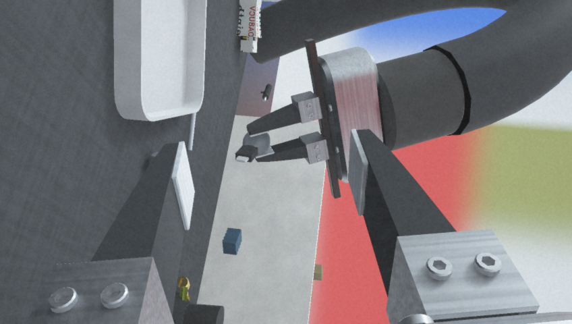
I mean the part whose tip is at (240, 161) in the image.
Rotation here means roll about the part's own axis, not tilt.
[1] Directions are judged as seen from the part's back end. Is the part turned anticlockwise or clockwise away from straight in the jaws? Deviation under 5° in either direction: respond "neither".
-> Anticlockwise
